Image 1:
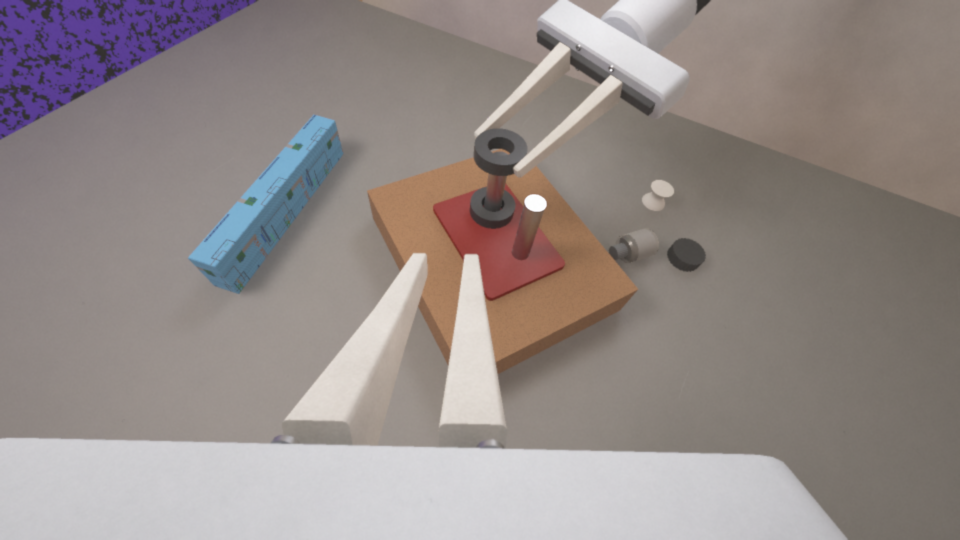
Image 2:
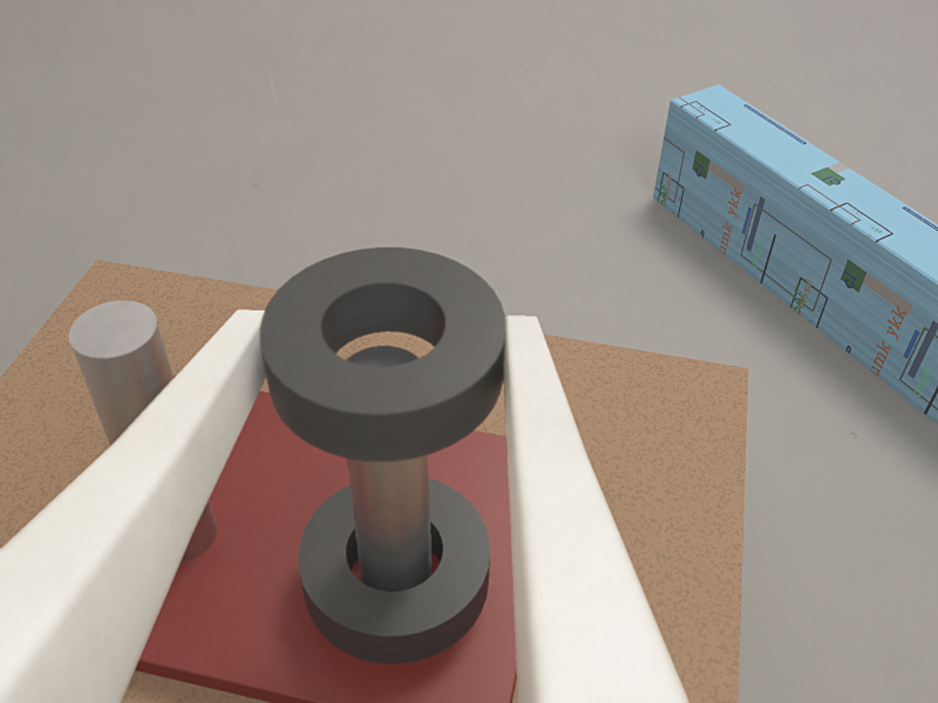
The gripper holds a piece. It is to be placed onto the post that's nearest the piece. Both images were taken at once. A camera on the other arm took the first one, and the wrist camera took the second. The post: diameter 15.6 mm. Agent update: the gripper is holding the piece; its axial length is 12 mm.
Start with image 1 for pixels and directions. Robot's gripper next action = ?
It's lined up and straight, so slide it straight on.
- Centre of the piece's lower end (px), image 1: (499, 157)
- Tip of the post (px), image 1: (500, 158)
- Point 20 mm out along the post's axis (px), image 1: (504, 137)
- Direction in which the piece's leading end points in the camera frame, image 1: [-0.09, 0.53, 0.84]
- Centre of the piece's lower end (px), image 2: (386, 372)
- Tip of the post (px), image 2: (382, 376)
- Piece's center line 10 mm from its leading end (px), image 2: (384, 330)
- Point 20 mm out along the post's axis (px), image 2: (375, 289)
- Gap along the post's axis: 0.2 mm
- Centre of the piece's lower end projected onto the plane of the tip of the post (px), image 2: (386, 372)
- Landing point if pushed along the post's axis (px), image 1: (499, 157)
